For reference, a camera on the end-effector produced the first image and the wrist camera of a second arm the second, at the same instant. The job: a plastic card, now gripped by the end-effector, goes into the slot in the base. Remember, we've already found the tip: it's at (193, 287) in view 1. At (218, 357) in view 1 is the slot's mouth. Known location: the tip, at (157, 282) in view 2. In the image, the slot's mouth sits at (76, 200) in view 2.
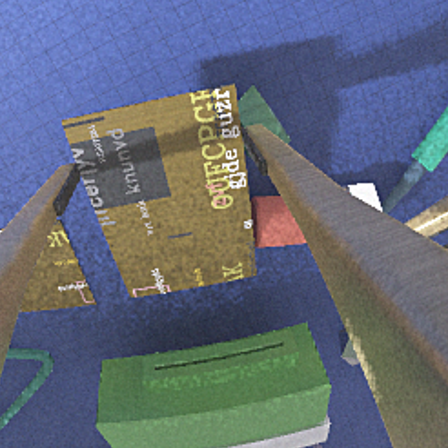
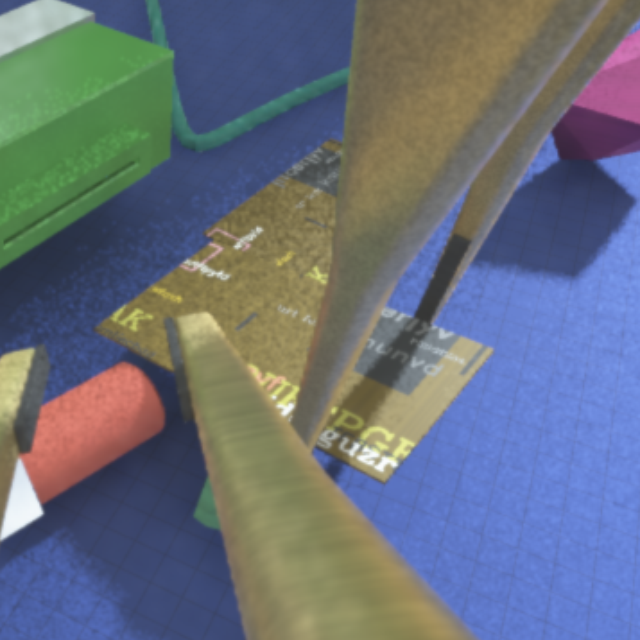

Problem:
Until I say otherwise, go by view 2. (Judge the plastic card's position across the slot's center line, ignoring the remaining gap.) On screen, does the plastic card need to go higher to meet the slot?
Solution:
Yes
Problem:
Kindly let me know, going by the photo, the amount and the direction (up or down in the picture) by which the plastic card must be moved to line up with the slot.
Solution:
Up, 9.8 mm
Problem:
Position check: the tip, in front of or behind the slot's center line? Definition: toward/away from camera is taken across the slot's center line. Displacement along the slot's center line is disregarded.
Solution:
behind
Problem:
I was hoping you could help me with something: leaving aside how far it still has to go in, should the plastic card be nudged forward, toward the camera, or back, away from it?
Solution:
forward
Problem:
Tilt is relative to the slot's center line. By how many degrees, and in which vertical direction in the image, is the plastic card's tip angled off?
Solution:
4.1° down
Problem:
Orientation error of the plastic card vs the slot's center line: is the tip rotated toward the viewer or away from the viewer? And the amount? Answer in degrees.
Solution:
4.4 degrees away
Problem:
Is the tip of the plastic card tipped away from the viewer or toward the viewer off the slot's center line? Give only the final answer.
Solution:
away
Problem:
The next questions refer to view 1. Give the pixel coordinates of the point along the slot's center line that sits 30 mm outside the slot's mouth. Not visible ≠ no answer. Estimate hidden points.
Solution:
(209, 313)
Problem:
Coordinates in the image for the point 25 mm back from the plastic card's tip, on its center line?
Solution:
(182, 246)
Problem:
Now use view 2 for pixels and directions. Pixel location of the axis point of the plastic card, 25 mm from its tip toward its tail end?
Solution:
(227, 314)
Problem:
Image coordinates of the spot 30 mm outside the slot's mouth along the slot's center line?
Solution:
(155, 241)
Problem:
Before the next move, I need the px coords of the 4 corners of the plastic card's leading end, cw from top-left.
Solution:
(96, 325), (211, 241), (211, 244), (96, 328)
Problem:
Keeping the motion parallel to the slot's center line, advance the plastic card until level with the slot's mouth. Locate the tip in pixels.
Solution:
(90, 245)
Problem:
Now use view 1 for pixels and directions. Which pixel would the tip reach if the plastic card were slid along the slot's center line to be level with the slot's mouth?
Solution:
(203, 327)
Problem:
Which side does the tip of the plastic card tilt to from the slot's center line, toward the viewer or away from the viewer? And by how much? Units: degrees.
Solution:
6.0 degrees away
